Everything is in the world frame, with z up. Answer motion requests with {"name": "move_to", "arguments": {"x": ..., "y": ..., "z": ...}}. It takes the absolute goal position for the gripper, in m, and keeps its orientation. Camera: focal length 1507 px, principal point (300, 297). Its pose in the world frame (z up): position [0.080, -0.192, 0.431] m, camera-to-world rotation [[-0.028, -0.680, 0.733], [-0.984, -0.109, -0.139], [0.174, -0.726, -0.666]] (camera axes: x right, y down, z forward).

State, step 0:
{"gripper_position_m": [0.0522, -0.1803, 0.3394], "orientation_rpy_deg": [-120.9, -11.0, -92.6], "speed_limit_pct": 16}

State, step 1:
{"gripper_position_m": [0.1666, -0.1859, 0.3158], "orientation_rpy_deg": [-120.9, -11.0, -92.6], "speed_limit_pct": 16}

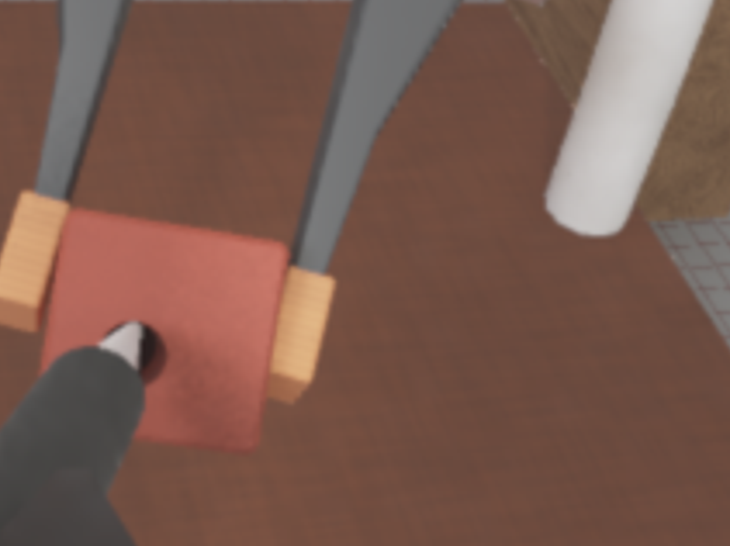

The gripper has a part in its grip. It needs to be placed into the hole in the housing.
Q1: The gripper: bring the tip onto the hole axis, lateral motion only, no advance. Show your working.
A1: Now at [0.1666, -0.1859, 0.3158]
Move by [-0.0031, -0.0006, -0.0034]
x: 0.1666 - 0.0031 = 0.1635
y: -0.1859 - 0.0006 = -0.1865
z: 0.3158 - 0.0034 = 0.3124
=> {"name": "move_to", "arguments": {"x": 0.1635, "y": -0.1865, "z": 0.3124}}
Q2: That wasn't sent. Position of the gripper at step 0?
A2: [0.0522, -0.1803, 0.3394]
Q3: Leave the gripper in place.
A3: {"name": "move_to", "arguments": {"x": 0.1666, "y": -0.1859, "z": 0.3158}}
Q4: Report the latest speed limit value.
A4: 16%
